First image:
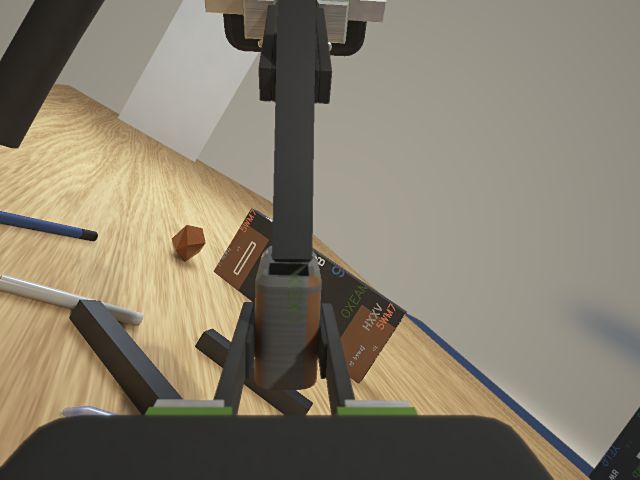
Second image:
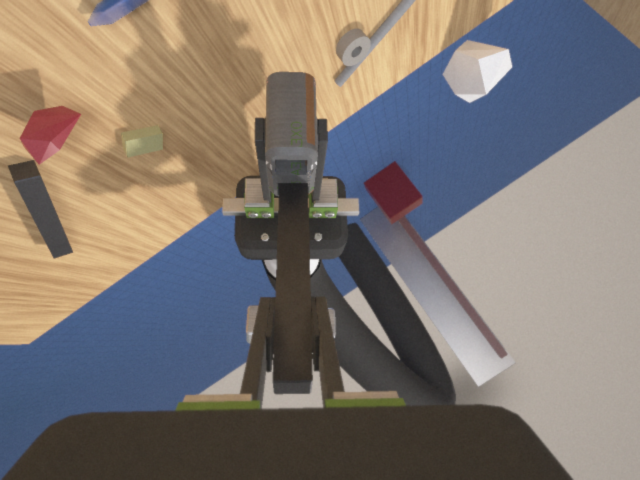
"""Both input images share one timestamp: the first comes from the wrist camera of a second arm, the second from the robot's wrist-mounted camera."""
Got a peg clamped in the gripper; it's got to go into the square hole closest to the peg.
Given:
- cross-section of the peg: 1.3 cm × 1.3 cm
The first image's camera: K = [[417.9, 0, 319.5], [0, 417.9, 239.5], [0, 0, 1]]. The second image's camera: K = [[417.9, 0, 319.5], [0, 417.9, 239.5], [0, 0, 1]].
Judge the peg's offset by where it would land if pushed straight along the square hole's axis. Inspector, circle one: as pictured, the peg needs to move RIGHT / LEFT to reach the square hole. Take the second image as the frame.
Left

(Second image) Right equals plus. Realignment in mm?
-1.1 mm

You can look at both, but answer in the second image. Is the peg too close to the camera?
Yes.

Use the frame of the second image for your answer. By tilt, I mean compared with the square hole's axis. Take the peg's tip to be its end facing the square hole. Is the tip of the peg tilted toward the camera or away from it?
away

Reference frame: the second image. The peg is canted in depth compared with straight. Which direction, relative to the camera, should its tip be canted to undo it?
Toward the camera
